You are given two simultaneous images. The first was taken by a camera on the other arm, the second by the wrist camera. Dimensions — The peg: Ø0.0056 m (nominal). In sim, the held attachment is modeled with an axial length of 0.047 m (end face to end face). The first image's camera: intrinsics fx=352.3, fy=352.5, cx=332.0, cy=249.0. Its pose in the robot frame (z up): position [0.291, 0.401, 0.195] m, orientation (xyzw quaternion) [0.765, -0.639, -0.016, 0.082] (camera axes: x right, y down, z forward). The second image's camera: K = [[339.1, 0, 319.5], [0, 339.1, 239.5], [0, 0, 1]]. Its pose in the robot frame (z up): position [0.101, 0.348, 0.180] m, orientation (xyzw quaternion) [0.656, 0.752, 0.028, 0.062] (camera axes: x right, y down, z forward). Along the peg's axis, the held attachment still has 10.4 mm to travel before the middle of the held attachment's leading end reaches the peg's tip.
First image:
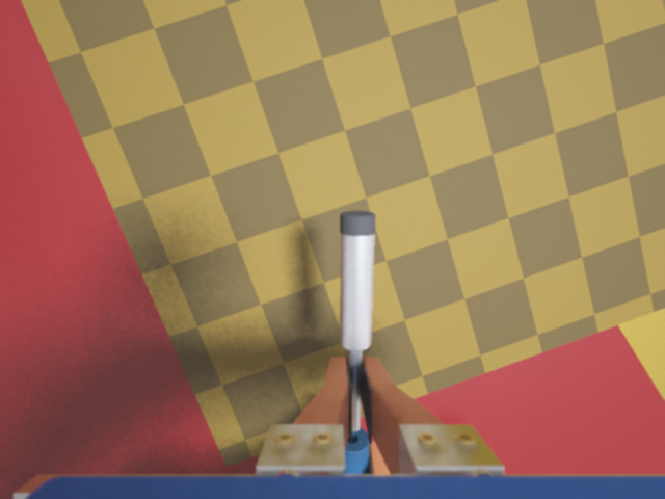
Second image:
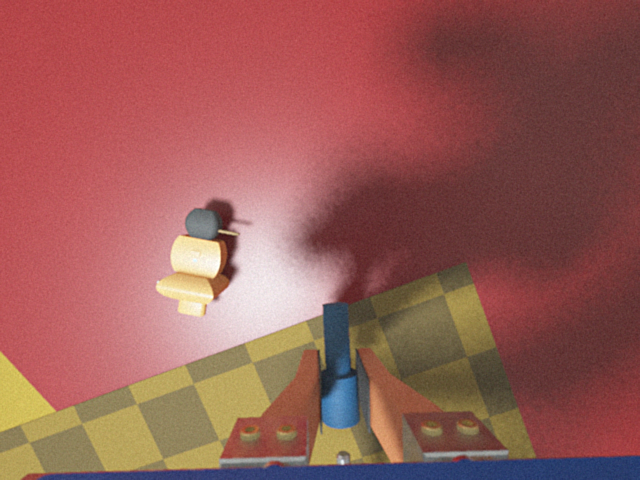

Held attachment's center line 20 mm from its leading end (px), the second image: (338, 369)
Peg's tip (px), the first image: (353, 428)
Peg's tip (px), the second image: (343, 453)
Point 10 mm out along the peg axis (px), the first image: (353, 447)
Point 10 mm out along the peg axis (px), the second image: (341, 427)
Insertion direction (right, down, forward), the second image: [0.06, 1.00, -0.01]

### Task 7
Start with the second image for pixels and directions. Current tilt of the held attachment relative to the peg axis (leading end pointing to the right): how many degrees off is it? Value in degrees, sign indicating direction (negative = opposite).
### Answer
0

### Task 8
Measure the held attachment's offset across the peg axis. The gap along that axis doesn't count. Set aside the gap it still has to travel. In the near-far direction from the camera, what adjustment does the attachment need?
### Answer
Move it nearer the camera.

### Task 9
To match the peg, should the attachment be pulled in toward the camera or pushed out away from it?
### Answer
Pulled in
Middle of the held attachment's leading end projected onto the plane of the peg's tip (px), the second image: (342, 444)

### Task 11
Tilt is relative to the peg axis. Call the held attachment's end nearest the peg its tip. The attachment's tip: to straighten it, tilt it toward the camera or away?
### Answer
Away, by 2°.
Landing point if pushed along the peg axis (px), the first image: (352, 418)
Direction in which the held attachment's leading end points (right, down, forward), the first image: [0.00, -0.95, -0.30]
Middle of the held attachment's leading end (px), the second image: (341, 419)
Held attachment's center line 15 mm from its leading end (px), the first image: (351, 463)
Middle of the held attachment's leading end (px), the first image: (352, 438)
